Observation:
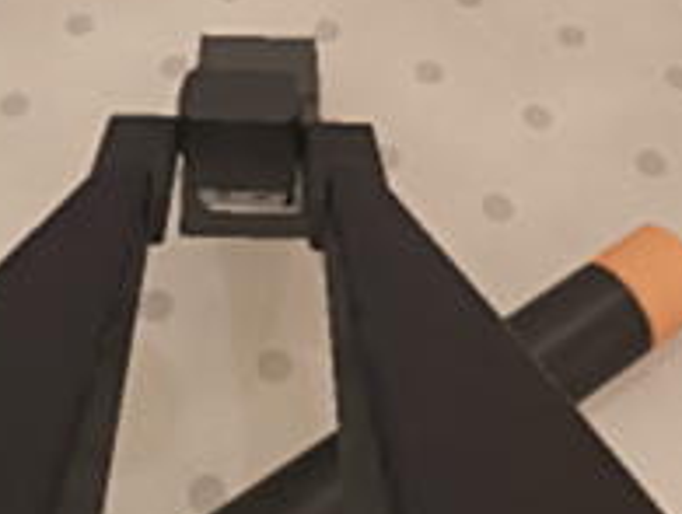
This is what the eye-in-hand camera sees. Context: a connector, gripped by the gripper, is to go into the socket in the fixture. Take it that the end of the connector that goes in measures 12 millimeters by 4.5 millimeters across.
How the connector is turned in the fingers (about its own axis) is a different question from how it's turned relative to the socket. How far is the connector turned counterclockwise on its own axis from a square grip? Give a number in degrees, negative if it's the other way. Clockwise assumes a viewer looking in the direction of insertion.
-0.6

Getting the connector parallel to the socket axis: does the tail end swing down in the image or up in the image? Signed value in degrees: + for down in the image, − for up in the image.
+28.7

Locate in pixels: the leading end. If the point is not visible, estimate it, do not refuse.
(243, 192)

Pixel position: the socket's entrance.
(254, 190)

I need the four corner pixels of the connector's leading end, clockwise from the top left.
(204, 175), (284, 178), (283, 208), (202, 205)

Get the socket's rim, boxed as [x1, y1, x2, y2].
[211, 172, 296, 208]

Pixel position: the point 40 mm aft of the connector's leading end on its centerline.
(239, 96)

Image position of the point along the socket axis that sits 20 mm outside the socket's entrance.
(253, 222)

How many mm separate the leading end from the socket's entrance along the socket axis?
Hard to tell from nearly end-on: roughly 0 to 13 mm. A look from the side would settle it.

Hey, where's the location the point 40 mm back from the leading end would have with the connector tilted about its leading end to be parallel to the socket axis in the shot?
(238, 267)

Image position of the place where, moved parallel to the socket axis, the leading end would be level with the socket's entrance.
(243, 190)

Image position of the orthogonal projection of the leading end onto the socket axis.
(253, 191)

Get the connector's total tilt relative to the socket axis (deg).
28.7°
